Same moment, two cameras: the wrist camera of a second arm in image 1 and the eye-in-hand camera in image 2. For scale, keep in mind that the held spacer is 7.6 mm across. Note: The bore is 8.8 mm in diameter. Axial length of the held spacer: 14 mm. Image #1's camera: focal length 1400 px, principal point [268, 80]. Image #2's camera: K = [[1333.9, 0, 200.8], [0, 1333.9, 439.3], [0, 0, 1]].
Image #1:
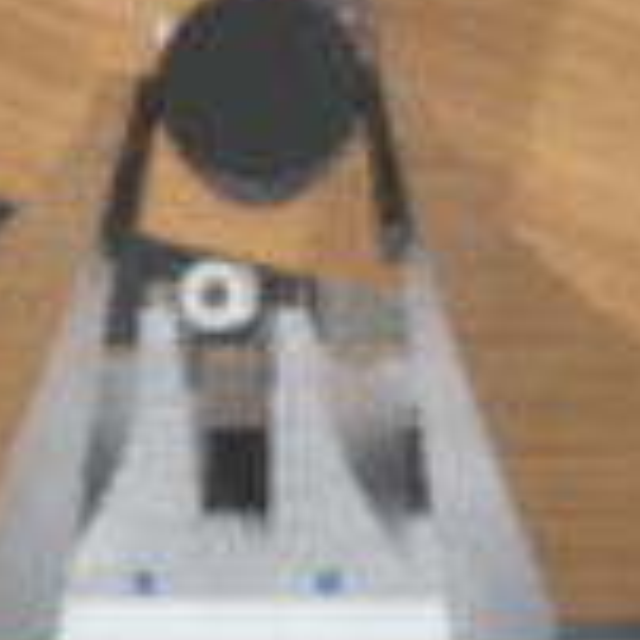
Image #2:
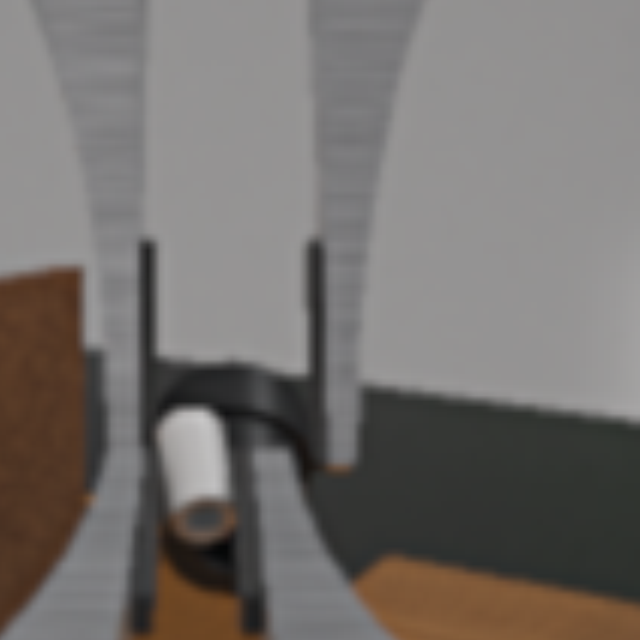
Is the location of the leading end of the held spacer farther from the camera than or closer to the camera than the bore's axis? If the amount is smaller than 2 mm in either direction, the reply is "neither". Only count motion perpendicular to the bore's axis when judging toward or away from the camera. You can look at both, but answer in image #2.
Closer
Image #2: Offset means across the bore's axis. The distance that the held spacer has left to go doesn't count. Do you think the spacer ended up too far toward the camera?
Yes
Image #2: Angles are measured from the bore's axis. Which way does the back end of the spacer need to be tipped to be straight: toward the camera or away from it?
The back end needs to be tipped toward the camera.
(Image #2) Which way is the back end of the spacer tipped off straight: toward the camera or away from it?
The back end is tipped away from the camera.
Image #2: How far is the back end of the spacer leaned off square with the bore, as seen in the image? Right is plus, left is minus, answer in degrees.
8°
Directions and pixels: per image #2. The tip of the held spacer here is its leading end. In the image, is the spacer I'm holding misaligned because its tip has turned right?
No
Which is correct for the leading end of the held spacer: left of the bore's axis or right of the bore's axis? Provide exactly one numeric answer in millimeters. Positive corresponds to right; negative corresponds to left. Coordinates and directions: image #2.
-5.6
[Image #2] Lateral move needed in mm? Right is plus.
5.6 mm
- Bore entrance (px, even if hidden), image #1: [260, 134]
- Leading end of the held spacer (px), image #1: [213, 295]
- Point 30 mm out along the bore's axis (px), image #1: [261, 177]
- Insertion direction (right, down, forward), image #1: [0.00, -0.25, -0.97]
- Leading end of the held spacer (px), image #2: [189, 432]
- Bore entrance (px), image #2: [234, 545]
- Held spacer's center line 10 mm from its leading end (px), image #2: [200, 493]
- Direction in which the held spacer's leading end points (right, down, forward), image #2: [-0.13, -0.70, 0.70]
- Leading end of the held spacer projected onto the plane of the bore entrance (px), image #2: [189, 423]
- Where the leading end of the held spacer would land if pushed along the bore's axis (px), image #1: [212, 293]
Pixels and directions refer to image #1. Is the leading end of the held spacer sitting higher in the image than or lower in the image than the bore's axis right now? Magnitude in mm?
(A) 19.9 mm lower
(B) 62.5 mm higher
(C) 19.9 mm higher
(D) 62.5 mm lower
A
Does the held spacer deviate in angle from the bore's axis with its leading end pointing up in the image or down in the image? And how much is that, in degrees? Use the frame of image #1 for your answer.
Down, 8 deg
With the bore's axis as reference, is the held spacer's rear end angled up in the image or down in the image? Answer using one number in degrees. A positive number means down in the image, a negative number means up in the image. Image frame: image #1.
-8
